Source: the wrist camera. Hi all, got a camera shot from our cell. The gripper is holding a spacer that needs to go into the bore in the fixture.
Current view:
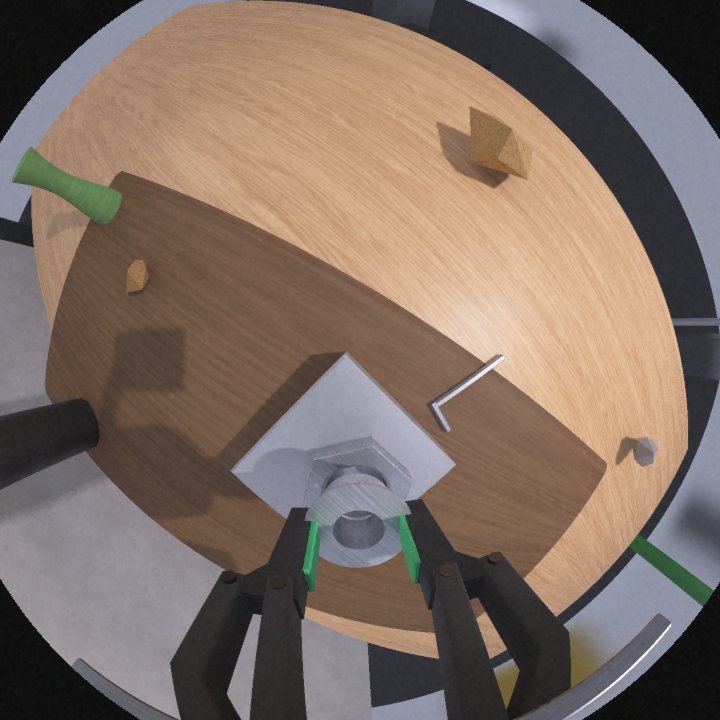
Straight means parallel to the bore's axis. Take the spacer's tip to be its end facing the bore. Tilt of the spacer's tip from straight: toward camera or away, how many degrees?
Away, 4.9°
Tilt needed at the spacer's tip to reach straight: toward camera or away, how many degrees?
Toward, 4.9°
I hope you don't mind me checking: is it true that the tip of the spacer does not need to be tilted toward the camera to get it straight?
No
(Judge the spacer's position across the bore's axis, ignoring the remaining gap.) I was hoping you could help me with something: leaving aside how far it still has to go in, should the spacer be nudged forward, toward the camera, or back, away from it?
back
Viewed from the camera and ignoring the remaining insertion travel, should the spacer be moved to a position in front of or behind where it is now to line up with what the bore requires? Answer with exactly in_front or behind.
behind
